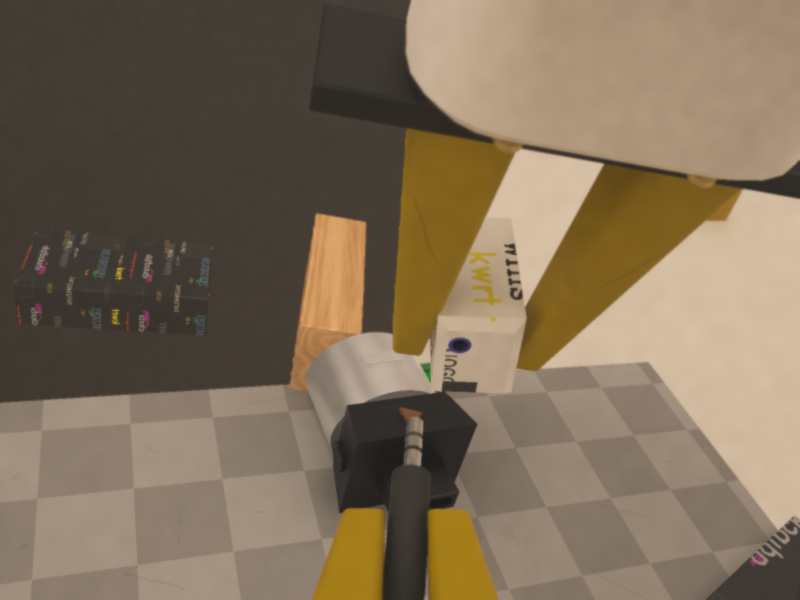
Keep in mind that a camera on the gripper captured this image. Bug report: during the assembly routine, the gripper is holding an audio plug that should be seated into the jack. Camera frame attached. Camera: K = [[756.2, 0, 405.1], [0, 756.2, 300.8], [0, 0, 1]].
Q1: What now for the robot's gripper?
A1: Tilt the audio plug's rear end 3 degrees to the right, pivoting on its tip. Move the audio plug 11 mm to the right. Then slide it straight in.

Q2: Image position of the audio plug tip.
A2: (415, 420)

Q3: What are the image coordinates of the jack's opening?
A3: (459, 345)

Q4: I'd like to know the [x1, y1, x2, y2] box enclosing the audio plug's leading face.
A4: [409, 416, 420, 423]

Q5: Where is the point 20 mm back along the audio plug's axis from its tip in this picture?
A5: (409, 501)

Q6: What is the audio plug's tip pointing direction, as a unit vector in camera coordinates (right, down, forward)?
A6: [0.06, -0.69, 0.72]

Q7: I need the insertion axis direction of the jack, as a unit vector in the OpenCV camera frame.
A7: [0.01, -0.69, 0.72]

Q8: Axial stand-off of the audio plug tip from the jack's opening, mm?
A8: 22 mm

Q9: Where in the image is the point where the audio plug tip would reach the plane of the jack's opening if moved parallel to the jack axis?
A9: (415, 346)

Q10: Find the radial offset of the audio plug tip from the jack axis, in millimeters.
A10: 11
